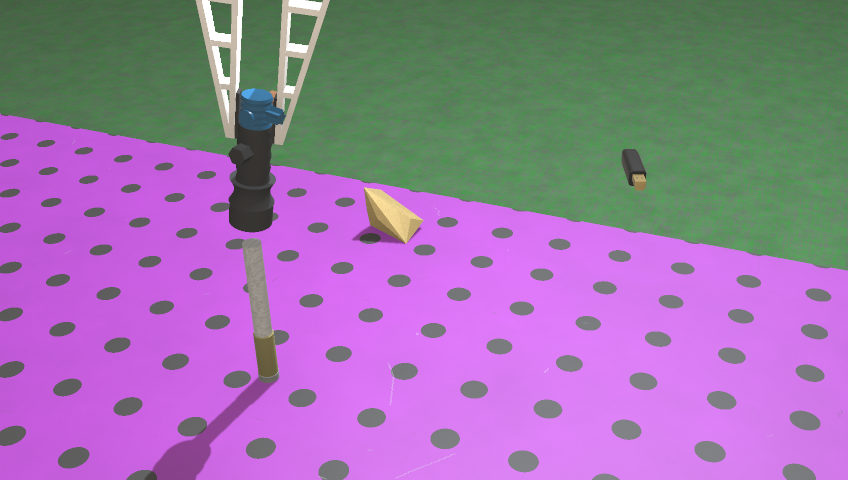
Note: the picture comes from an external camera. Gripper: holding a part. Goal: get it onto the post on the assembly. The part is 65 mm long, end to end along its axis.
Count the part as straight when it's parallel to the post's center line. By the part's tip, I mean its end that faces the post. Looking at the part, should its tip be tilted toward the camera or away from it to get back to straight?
toward
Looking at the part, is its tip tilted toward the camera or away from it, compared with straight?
away
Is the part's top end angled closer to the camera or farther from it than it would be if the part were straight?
It's angled closer to the camera.
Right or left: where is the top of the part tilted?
right
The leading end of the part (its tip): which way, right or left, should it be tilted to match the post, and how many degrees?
Right, 9°
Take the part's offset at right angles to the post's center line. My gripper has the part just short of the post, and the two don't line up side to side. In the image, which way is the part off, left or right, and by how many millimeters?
Right, 1 mm
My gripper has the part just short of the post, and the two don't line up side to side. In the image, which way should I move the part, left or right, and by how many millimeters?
Left, 1 mm
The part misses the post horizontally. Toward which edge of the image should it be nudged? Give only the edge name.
left
